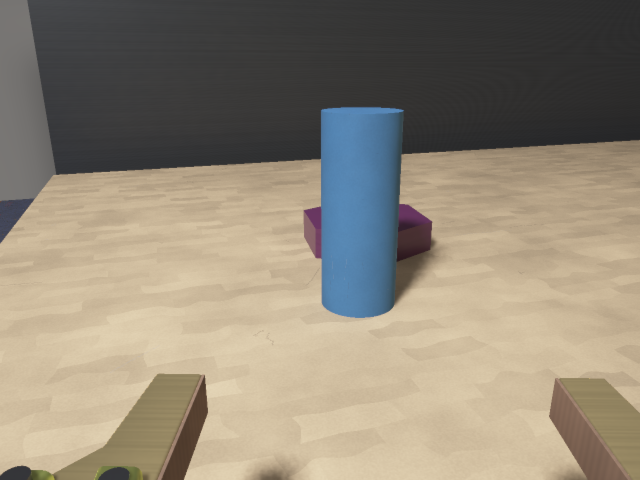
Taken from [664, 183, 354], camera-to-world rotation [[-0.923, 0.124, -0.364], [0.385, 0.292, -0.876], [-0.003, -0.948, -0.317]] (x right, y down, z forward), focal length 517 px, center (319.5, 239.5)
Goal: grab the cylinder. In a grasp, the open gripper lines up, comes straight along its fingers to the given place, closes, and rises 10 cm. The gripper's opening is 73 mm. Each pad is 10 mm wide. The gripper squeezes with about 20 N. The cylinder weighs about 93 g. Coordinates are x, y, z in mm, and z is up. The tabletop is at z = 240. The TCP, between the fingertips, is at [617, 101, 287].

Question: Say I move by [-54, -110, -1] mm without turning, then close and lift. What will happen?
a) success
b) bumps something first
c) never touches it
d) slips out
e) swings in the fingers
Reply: c

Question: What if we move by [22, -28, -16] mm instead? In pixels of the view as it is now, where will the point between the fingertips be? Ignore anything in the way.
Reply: [246, 408]

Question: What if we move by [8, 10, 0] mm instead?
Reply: [365, 434]

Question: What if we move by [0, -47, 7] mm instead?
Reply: [300, 283]
